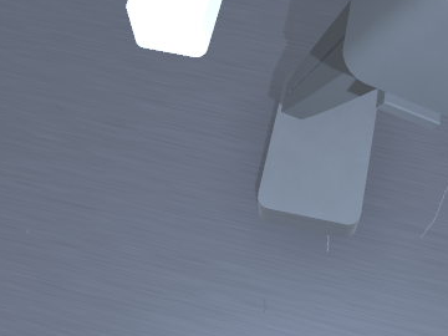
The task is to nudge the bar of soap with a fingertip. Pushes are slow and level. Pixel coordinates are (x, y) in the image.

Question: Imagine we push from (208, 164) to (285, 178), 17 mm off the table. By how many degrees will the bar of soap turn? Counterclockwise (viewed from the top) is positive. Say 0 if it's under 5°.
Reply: 15
